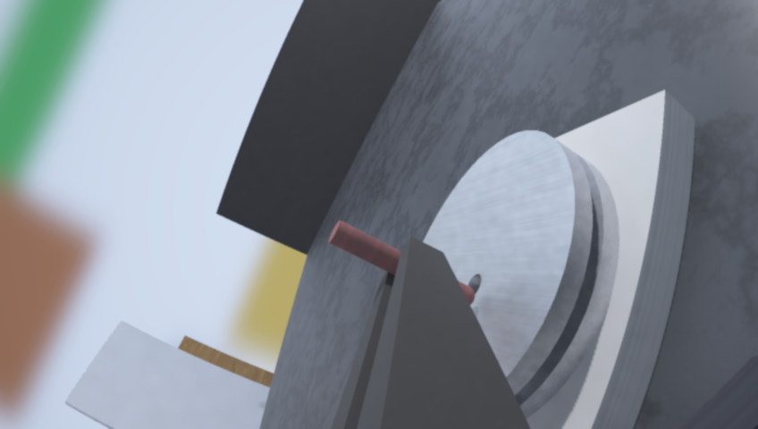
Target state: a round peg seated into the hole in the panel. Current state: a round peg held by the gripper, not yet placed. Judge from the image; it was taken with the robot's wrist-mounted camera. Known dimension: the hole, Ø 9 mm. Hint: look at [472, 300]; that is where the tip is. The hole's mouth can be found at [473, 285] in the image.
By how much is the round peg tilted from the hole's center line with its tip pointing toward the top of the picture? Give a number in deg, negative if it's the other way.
-3
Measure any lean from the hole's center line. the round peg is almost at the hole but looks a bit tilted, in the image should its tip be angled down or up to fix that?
its tip should be angled up.
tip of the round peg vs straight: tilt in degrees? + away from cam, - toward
+2°
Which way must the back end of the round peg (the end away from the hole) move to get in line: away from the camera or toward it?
Away from the camera
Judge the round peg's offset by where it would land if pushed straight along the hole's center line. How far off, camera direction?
7.8 mm too close to the camera.
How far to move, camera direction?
7.8 mm away from the camera.
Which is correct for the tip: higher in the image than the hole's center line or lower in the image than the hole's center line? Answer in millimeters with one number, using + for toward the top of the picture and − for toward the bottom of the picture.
-4.9
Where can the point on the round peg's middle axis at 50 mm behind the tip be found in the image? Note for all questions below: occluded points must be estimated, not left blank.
[338, 233]
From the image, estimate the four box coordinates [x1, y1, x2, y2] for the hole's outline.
[466, 273, 481, 297]
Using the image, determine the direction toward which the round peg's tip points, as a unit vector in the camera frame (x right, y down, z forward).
[0.86, 0.46, 0.21]
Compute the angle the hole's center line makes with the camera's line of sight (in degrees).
63°
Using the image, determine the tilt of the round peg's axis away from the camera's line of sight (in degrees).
61°
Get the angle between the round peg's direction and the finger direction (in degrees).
90°
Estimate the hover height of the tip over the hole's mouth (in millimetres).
2.2 mm
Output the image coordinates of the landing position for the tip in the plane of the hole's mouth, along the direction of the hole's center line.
[477, 302]
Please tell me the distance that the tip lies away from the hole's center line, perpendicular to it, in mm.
9.2 mm
